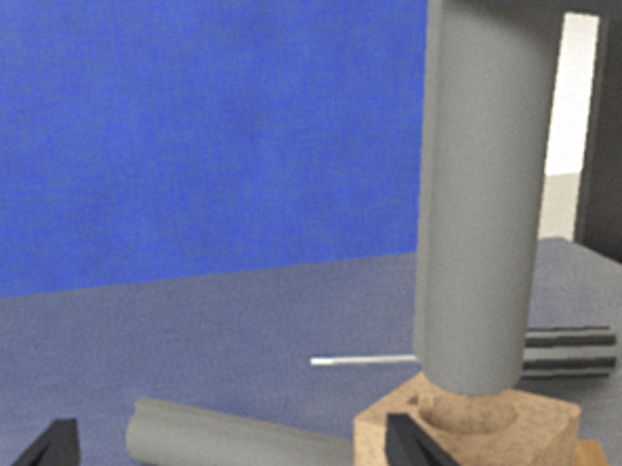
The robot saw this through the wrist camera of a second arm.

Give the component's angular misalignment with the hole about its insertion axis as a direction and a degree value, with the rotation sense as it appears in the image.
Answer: clockwise 9 deg
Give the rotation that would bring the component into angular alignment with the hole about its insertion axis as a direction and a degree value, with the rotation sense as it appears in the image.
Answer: anticlockwise 9 deg
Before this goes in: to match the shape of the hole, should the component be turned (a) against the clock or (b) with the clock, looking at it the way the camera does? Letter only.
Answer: a
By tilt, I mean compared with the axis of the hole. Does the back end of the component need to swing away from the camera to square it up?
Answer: Yes
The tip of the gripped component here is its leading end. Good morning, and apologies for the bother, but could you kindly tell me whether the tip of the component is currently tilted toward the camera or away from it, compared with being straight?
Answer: Away
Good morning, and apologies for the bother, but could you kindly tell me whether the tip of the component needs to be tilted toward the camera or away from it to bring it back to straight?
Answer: Toward
